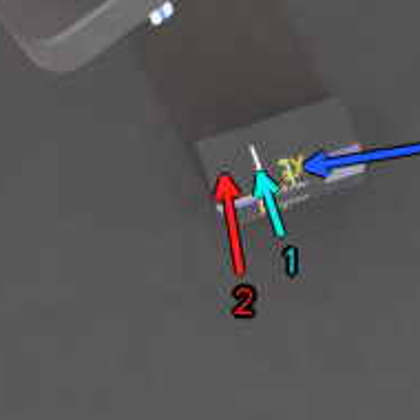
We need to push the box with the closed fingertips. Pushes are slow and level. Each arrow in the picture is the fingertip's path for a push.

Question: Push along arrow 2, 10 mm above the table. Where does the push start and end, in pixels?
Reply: From [240, 271] to [224, 177]

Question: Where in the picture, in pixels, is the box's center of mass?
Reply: [282, 163]

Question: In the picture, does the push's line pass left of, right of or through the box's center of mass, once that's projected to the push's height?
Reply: Left of it

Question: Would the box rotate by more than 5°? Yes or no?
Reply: Yes
